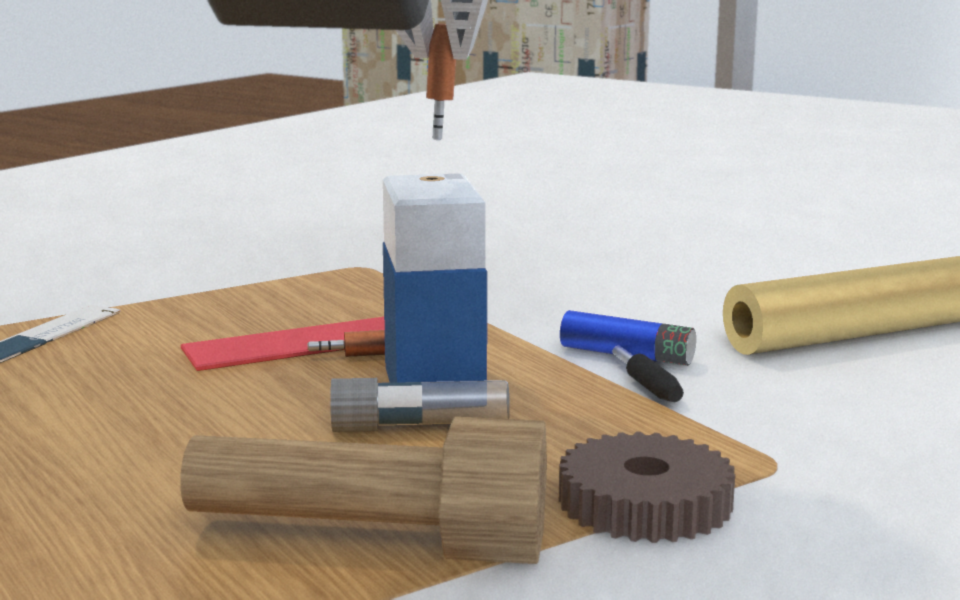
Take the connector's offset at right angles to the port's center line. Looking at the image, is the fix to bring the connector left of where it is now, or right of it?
The fix is to bring it left.
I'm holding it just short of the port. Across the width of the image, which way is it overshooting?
To the right.
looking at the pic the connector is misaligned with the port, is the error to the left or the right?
to the right
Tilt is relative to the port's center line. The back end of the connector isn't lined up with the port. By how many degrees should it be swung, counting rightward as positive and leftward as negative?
-4°
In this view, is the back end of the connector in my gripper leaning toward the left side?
No
